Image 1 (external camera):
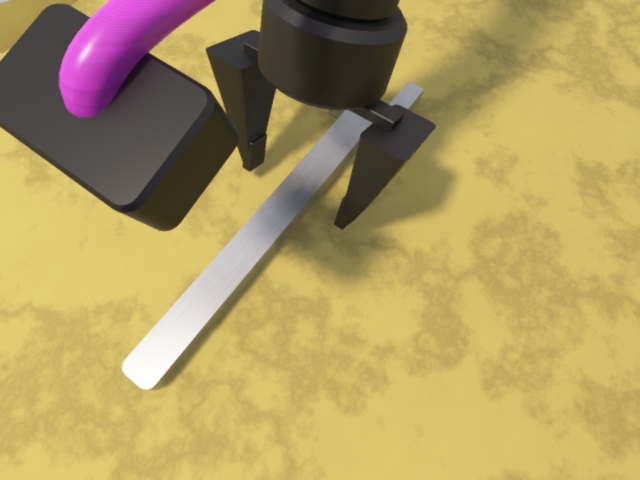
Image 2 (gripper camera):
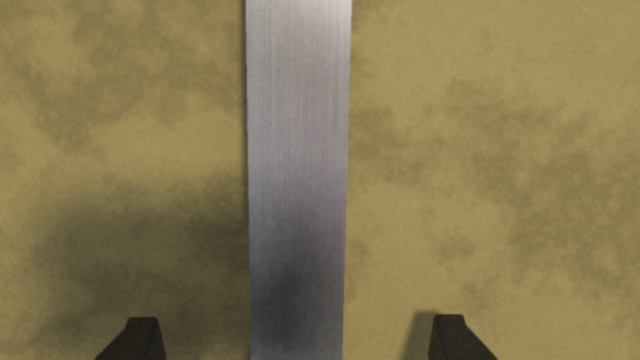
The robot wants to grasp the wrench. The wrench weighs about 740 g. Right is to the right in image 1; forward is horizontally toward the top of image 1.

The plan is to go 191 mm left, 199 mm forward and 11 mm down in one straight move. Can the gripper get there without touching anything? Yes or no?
No
